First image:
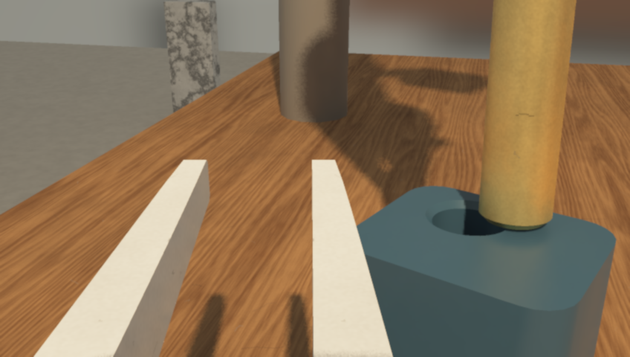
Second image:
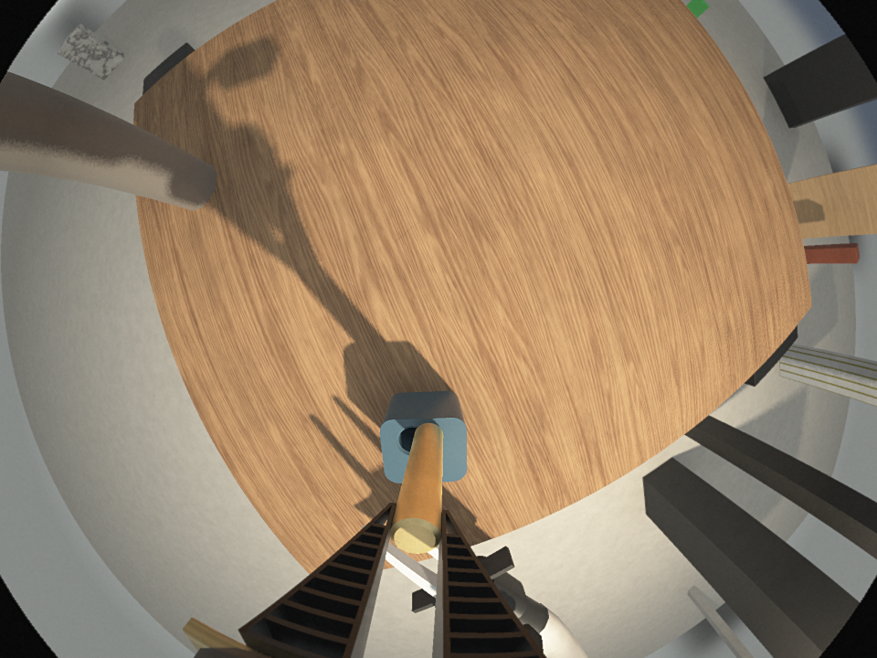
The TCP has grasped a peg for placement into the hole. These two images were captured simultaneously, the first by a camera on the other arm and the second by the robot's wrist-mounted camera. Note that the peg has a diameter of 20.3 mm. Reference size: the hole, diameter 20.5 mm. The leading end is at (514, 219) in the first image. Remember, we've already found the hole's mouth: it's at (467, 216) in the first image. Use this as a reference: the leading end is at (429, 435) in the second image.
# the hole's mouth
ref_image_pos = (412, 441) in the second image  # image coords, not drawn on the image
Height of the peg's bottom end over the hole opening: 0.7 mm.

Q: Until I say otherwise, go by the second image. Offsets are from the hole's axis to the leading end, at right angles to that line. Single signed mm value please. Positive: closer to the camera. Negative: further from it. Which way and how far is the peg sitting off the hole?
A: 6.4
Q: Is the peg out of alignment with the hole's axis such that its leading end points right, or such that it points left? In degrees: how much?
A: right, 2.9°
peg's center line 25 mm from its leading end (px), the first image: (522, 134)
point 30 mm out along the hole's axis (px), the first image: (477, 118)
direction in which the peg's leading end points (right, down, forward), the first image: [0.01, 0.95, 0.30]
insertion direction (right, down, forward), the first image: [0.01, 0.93, 0.37]
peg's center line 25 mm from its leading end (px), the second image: (427, 450)
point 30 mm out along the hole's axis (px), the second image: (410, 462)
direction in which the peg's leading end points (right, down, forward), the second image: [0.02, -0.06, 1.00]
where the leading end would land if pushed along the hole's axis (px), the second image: (429, 434)
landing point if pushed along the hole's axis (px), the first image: (514, 221)
